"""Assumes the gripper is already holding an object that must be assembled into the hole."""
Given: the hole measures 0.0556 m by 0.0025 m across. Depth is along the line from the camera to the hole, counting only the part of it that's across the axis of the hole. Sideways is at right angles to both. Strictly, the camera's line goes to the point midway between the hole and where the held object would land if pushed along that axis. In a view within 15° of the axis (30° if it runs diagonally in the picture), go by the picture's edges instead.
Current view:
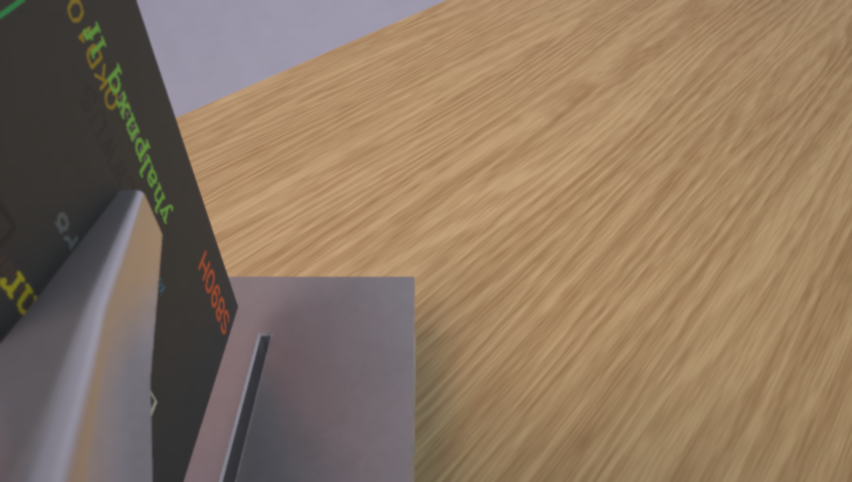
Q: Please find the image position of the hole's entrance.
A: [238, 441]

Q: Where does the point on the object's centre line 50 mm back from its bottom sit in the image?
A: [107, 216]

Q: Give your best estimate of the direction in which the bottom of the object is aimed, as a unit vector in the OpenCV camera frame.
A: [0.00, 0.74, 0.68]

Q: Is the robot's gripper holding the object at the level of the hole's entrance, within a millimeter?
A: No

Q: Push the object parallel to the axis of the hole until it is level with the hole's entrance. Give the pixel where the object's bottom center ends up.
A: [217, 442]

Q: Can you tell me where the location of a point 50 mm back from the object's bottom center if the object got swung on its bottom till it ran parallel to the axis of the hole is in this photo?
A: [107, 216]
